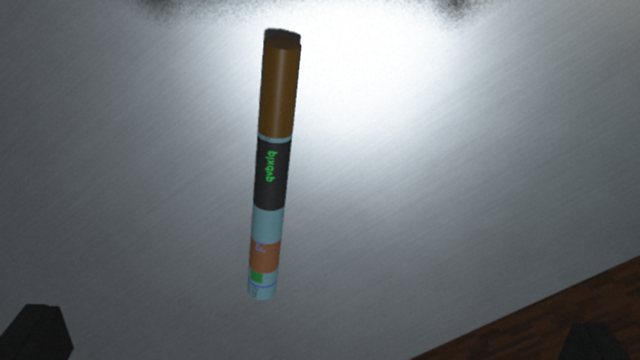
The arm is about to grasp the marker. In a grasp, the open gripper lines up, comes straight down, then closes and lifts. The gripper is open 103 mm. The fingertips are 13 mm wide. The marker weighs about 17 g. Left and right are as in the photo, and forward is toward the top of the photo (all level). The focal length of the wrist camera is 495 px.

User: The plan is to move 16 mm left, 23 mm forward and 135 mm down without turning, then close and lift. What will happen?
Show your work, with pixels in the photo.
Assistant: Open fingertips: (160, 34) and (408, 42)
Their height above the table: 6 mm
Way in: clear.
The fingers overlap it by 10 mm from their tips.
Width at the pads: 16 mm
Once gripped, the pads press on it head-on.
Weight: about 17 g
Center of mass: (270, 184), 68 mm horizontally from the middle of where it's gripped
The pads can hold that.
Answer: It's held firmly, and lifts cleanly.

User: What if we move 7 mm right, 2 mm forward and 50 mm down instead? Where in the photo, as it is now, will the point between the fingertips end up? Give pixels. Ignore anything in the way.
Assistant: (344, 194)

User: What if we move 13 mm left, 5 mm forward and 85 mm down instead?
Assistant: (282, 130)

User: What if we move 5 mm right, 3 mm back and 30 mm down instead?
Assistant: (338, 251)
